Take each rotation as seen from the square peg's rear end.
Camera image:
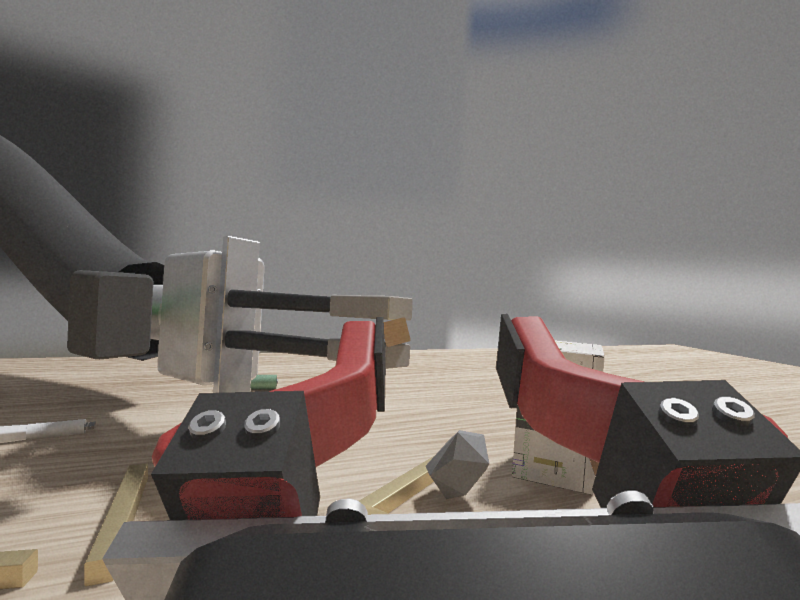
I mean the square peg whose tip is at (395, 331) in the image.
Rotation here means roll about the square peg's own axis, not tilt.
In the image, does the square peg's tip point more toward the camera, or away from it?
Toward

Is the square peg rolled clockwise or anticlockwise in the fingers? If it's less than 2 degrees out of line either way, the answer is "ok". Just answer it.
Clockwise
